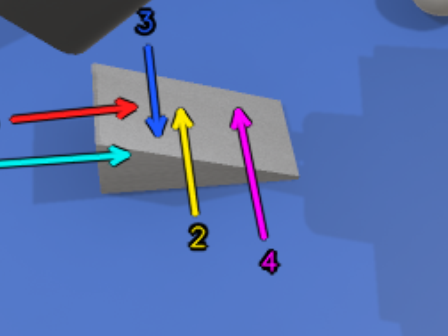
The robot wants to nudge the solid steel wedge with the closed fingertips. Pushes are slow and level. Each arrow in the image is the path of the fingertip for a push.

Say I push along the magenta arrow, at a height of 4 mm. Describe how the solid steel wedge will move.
It slides, and turns counterclockwise by about 40° (seen from above).
